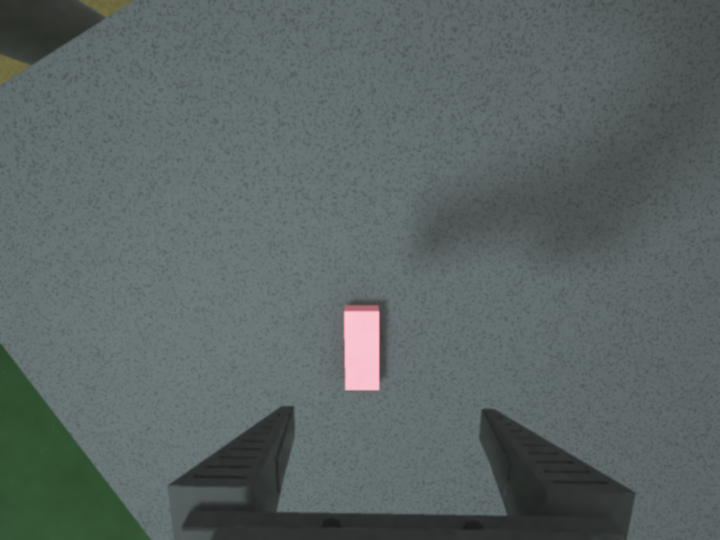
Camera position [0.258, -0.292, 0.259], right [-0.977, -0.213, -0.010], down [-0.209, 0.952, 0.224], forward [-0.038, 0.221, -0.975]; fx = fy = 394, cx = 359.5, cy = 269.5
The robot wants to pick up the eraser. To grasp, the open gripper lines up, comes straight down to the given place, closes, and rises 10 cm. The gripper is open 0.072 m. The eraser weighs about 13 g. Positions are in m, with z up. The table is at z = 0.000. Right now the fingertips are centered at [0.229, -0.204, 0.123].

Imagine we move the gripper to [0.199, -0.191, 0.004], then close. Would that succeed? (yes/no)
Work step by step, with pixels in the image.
Open fingertips: [363, 343] and [467, 344]
Their height above the table: 0.004 m
Way in: a finger hits the eraser at [363, 339].
Answer: no
